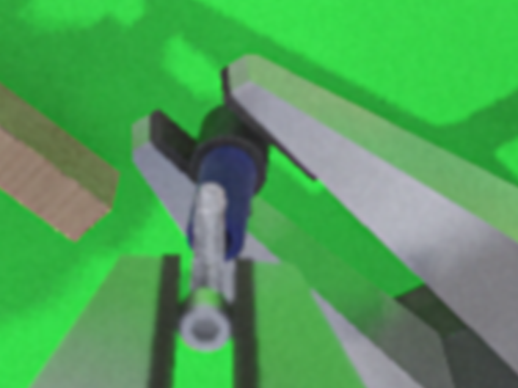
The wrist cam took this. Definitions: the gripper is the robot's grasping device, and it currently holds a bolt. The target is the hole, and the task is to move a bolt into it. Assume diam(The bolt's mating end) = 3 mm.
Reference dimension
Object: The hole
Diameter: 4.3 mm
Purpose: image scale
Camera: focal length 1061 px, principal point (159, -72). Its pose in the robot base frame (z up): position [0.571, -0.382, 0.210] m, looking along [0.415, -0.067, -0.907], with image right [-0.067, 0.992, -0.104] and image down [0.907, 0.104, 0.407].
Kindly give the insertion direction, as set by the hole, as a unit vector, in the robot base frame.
[0.07, 0.07, -1.00]
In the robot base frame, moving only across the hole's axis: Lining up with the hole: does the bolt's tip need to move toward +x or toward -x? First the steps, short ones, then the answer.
Move to the right ≈ 1.5 mm, along [0.08, 0.99, 0.08]
Move away from the viewer ≈ 11.9 mm, along [0.99, -0.08, 0.06]
x: 1.5 × 0.08 + 11.9 × 0.99 = 11.9 mm
Answer: +x
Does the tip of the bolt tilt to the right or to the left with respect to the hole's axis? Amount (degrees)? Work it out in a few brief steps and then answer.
Tip at (210, 196)
20 mm back along its center line: (205, 314)
If it were straight, that would be at (181, 326)
The difference has a component of 21.5 px to the right
At about 11.58 px/mm, that's 21.5 / 11.58 = 1.9 mm
Its rear end leans asin(1.9 / 20) = 5° that way, so its tip points to the left
Answer: 5° left
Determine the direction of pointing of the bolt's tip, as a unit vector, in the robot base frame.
[0.15, -0.03, -0.99]
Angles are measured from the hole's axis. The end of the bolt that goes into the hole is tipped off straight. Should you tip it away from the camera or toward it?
toward
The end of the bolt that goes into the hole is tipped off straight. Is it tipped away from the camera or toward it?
away
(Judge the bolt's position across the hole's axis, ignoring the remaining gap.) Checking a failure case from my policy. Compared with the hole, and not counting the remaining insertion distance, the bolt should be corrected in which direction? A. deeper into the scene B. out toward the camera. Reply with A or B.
A
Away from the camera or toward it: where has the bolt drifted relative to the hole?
Toward it
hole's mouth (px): (214, 240)
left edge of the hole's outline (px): (196, 236)
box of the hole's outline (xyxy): [196, 225, 233, 255]
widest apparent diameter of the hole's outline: 37 px
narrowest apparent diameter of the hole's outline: 30 px
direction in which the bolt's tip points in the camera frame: [0.06, -0.27, 0.96]
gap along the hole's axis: 8.8 mm
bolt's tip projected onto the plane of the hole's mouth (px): (219, 151)
